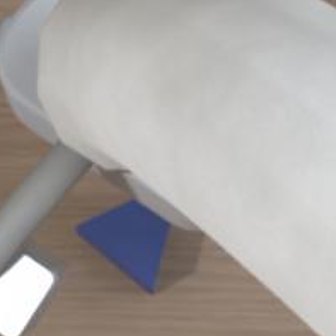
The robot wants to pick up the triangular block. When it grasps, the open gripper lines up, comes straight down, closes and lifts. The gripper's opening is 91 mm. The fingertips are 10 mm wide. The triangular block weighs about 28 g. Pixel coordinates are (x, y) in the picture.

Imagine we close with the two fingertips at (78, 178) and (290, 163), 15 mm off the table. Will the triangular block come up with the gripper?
No.
